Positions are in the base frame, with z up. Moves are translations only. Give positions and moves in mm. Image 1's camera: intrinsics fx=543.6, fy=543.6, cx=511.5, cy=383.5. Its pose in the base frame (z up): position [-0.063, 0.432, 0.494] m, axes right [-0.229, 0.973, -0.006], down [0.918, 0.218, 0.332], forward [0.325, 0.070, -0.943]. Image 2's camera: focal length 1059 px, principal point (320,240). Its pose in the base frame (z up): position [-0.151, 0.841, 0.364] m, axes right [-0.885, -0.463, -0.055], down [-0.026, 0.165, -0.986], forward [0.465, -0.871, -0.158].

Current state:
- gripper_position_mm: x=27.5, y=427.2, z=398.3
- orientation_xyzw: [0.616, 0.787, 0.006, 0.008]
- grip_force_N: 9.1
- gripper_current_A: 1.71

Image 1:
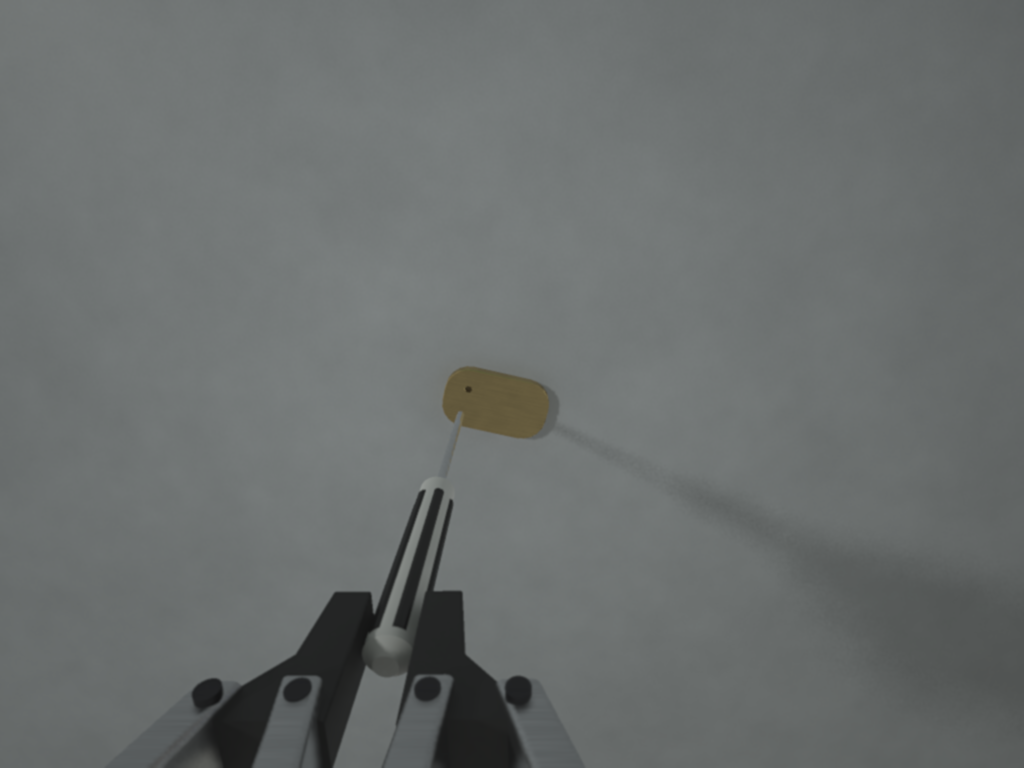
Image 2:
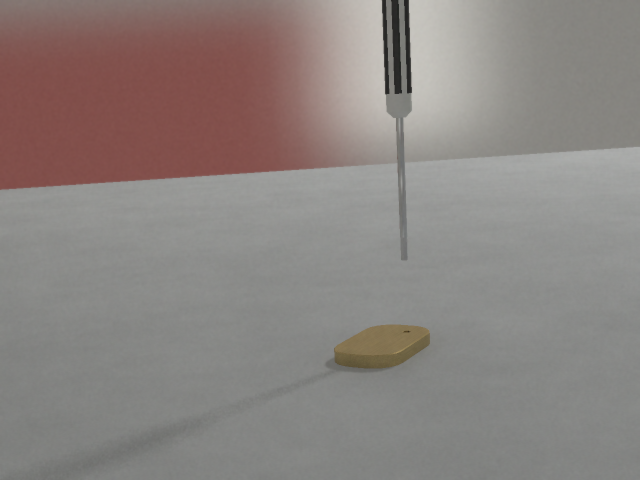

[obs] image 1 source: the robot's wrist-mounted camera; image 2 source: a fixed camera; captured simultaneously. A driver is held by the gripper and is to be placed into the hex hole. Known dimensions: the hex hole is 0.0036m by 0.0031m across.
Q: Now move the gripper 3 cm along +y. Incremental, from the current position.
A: x=0.0, y=30.0, z=0.0
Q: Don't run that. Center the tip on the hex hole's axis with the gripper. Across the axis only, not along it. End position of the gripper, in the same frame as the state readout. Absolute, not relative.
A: x=27.7, y=428.0, z=398.3
